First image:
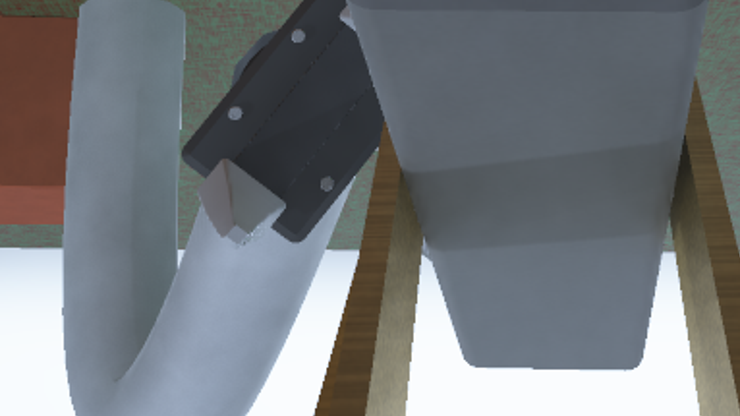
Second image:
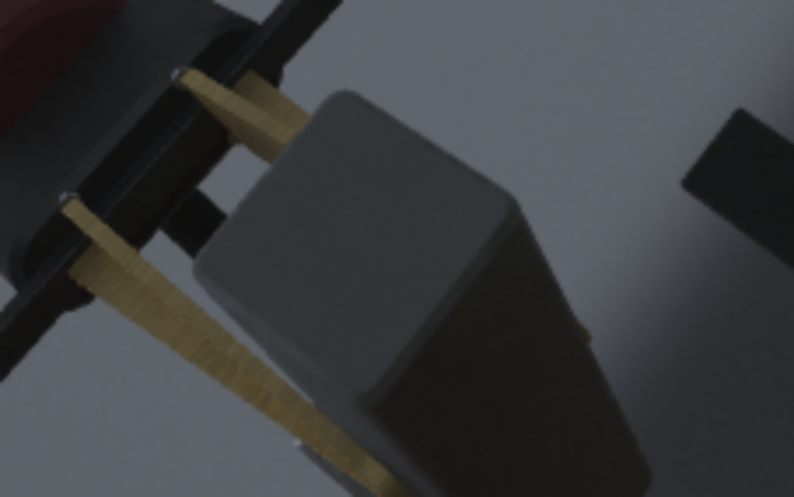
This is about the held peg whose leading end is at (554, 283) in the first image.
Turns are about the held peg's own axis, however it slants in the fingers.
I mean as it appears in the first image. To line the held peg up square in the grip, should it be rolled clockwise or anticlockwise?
Anticlockwise
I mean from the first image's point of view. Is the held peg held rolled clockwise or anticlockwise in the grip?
Clockwise
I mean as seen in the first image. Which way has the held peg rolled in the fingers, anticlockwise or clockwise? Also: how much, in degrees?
Clockwise, 2.8°
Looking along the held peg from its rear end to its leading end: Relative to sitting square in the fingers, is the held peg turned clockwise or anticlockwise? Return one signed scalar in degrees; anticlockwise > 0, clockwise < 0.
-2.8
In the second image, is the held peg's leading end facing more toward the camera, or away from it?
Toward
